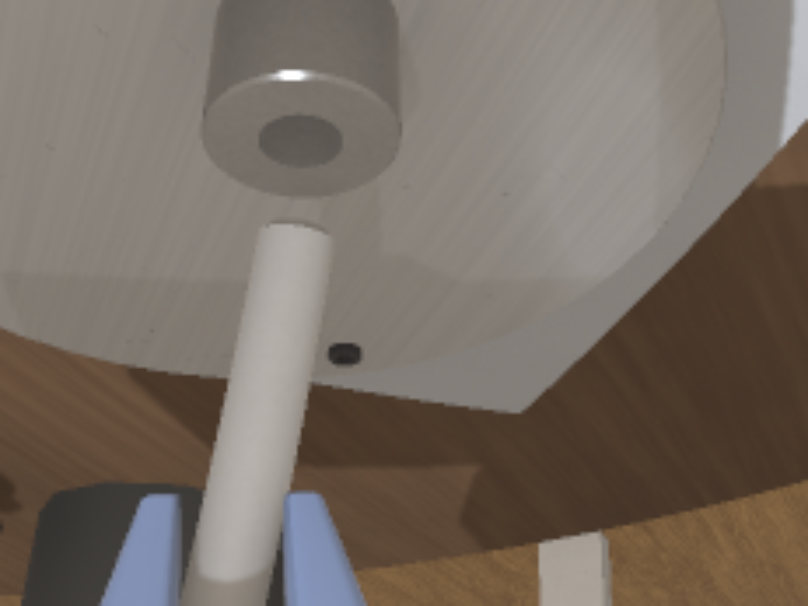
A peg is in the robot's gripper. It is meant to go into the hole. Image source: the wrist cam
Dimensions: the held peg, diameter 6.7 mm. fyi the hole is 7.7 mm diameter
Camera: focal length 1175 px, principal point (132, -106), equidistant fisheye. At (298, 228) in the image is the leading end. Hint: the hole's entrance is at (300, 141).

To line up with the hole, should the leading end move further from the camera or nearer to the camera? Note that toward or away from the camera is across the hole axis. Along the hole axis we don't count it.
nearer

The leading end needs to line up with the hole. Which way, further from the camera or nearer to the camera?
nearer

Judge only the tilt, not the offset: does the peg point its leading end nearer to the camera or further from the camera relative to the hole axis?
nearer

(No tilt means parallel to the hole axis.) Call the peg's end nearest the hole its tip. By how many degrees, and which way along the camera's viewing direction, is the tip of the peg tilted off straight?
16° toward the camera

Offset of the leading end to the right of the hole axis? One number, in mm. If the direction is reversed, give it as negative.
0.3

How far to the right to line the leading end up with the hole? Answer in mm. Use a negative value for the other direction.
-0.3
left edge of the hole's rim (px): (258, 139)
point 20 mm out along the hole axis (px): (288, 337)
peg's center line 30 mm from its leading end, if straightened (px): (273, 555)
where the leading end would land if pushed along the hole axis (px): (302, 159)
